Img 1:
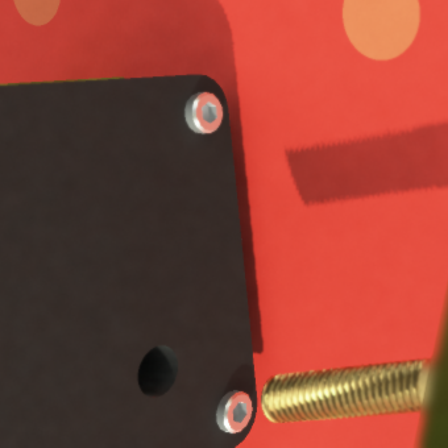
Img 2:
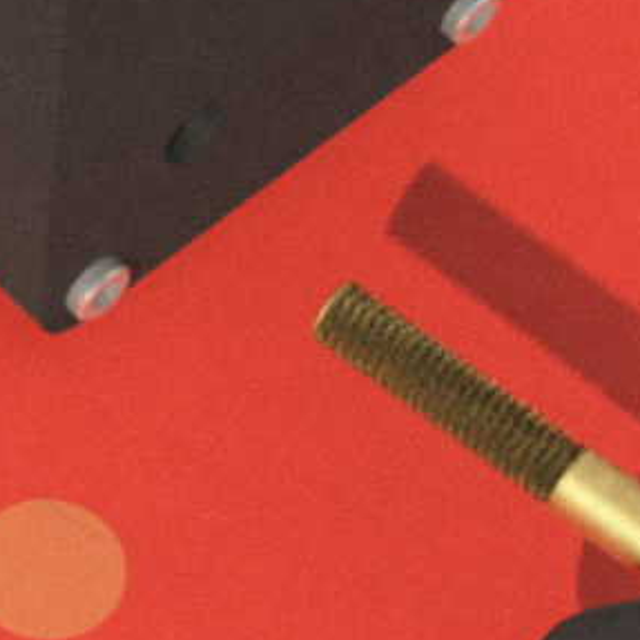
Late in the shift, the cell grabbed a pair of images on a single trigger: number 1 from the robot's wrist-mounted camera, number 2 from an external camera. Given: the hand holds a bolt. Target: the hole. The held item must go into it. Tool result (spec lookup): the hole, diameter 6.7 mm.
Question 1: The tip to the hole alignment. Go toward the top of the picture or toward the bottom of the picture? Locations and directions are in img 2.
up
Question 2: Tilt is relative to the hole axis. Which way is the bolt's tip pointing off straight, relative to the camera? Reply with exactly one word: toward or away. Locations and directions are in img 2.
toward
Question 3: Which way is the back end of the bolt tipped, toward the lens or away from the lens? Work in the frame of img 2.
Away from the lens
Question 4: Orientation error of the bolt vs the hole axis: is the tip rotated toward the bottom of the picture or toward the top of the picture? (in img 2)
down
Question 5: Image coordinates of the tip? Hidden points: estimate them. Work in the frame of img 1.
(276, 398)
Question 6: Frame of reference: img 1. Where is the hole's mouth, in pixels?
(158, 371)
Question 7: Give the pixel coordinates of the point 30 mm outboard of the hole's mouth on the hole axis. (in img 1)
(343, 394)
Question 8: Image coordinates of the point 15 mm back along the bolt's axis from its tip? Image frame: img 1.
(376, 389)
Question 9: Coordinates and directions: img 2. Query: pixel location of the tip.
(331, 308)
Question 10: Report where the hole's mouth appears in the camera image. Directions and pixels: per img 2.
(193, 133)
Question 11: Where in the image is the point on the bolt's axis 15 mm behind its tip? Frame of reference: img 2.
(487, 419)
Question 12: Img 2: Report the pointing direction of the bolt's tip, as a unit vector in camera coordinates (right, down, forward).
[-0.77, -0.56, 0.30]
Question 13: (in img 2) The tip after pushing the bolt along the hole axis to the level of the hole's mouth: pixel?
(171, 159)
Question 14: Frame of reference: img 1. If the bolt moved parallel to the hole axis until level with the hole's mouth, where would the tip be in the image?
(168, 384)
